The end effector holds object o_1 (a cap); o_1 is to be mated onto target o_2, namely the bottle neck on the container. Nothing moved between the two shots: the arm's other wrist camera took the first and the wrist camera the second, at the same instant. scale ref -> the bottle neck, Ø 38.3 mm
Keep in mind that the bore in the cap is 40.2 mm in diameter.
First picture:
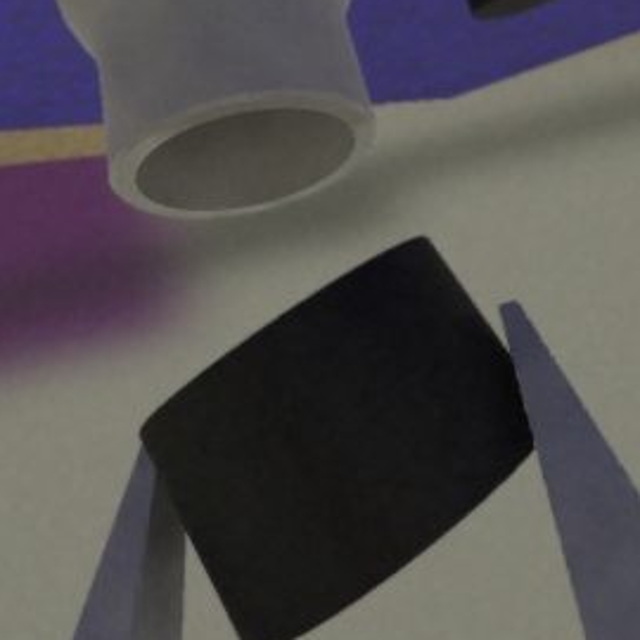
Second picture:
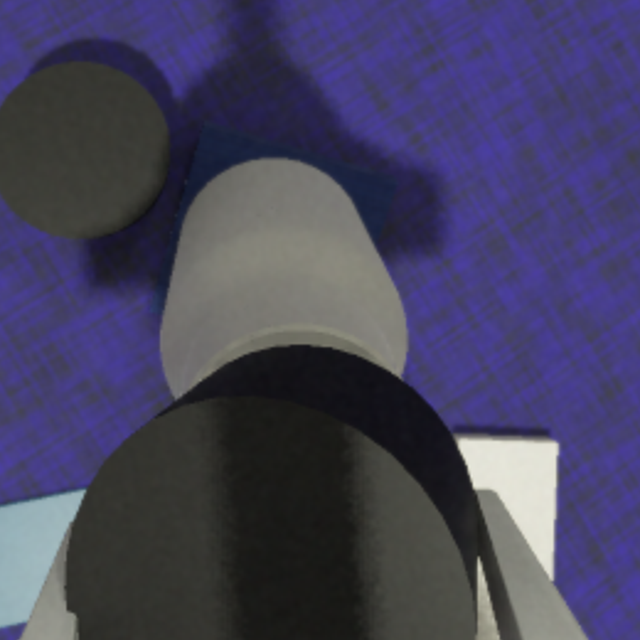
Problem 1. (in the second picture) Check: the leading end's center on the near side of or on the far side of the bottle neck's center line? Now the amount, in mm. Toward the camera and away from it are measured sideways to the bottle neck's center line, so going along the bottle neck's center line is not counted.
Near side, 3.4 mm
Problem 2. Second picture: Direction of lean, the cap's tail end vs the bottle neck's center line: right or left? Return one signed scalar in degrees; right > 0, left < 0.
-15.0
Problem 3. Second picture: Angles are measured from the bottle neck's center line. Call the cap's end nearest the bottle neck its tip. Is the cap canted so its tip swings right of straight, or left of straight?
Right
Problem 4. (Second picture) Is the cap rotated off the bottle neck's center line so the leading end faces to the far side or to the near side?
Far side
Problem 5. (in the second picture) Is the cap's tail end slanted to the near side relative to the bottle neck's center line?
Yes
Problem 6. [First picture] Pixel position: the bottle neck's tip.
(248, 164)
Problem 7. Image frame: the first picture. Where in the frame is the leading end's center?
(290, 332)
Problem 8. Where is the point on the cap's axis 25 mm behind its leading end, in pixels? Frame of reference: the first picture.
(402, 519)
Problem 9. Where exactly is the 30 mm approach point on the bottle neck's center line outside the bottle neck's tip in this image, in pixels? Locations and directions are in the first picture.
(291, 385)
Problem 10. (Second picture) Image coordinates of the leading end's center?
(308, 508)
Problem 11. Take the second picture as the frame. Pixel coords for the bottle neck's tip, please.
(296, 436)
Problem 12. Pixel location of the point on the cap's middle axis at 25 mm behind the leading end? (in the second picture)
(258, 607)
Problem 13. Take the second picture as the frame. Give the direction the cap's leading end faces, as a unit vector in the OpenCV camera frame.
[0.25, -0.01, 0.97]
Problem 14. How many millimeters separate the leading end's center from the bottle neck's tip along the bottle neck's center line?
23.1 mm
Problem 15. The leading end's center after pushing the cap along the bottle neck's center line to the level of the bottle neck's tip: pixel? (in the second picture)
(296, 417)
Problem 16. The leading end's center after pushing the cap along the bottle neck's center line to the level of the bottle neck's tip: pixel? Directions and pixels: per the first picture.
(258, 171)
